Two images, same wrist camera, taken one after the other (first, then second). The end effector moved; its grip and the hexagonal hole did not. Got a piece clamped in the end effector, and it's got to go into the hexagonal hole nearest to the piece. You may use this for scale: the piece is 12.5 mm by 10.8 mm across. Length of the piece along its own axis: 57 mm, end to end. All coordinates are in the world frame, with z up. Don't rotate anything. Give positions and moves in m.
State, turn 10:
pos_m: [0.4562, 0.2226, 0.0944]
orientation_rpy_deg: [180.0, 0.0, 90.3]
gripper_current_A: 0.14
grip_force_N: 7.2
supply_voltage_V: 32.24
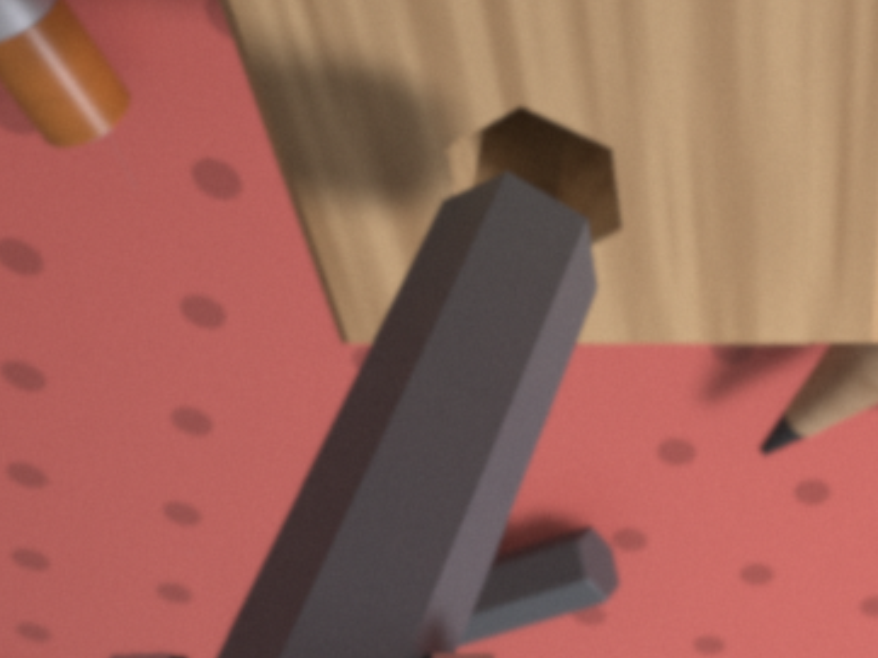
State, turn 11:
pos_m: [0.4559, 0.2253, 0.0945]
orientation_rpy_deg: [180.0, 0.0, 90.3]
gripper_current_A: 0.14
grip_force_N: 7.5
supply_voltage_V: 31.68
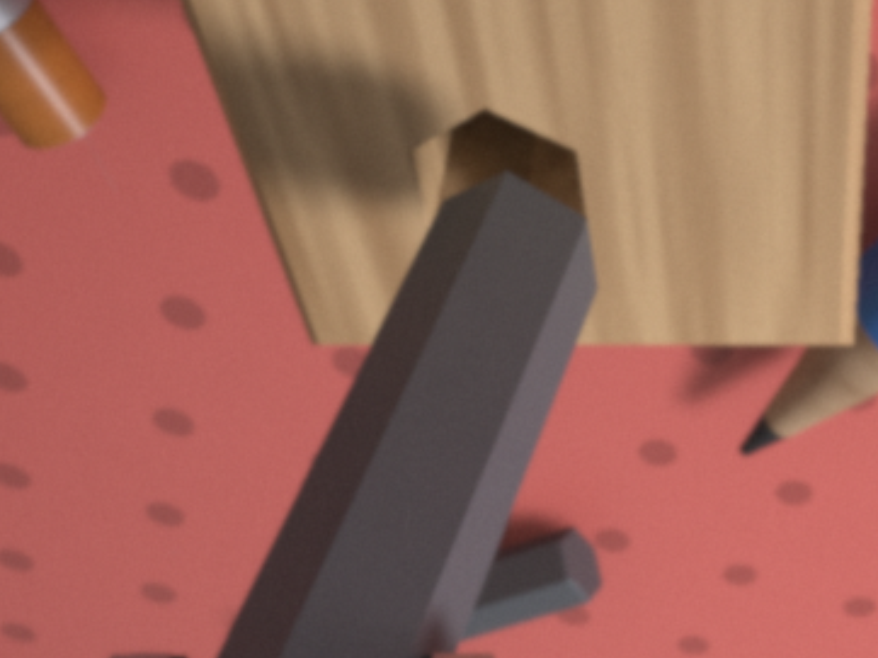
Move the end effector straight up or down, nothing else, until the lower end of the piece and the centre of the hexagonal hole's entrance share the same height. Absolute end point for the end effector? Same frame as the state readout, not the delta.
[0.4559, 0.2253, 0.0856]
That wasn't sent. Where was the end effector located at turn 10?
[0.4562, 0.2226, 0.0944]
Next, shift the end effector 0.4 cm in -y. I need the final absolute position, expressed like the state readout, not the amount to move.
[0.4559, 0.2213, 0.0945]
